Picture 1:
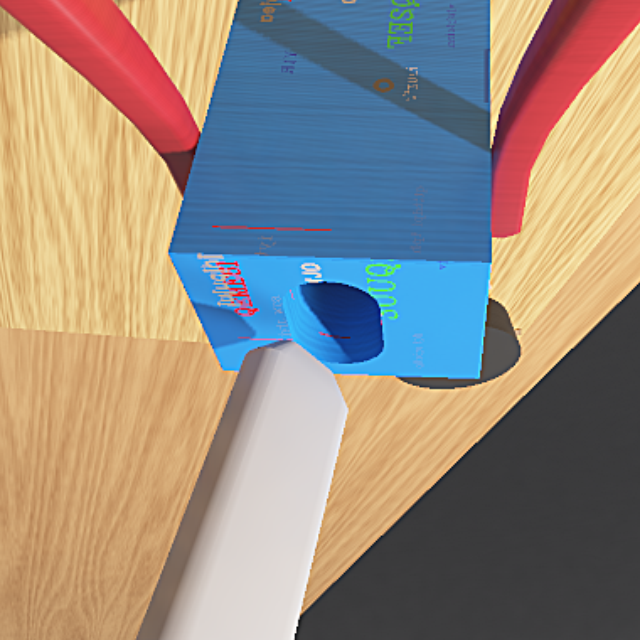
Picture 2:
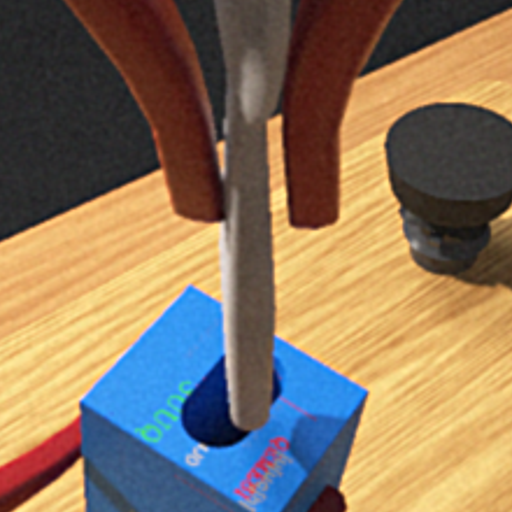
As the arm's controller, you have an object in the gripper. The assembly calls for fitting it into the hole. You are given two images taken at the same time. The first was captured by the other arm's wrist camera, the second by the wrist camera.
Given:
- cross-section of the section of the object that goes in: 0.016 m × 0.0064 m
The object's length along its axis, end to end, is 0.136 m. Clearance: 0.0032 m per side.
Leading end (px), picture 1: (304,362)
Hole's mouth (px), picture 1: (335,326)
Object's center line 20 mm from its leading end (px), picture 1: (262,498)
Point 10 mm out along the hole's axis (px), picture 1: (326,393)
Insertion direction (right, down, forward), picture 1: [0.03, -0.81, 0.59]
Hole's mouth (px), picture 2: (234,395)
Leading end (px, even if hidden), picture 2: (247,391)
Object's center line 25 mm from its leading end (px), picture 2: (247,338)
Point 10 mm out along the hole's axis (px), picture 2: (239,363)
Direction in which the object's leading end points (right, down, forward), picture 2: [-0.09, 0.44, 0.90]
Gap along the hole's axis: 6.5 mm
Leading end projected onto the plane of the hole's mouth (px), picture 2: (244,411)
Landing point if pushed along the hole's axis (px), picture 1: (310,319)

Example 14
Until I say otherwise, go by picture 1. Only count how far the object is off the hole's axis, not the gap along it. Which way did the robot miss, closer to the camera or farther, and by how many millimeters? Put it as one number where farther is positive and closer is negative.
-1.0 mm

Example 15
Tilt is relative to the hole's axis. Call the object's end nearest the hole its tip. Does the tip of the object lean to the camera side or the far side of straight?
It leans to the far side, by 14°.

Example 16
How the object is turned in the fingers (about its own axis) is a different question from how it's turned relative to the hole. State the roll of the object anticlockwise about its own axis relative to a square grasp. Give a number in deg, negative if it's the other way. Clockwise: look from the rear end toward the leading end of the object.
12

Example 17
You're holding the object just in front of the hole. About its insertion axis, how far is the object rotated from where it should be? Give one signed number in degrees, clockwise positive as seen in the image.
-41°

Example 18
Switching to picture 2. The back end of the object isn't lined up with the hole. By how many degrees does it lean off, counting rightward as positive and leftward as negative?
-3°
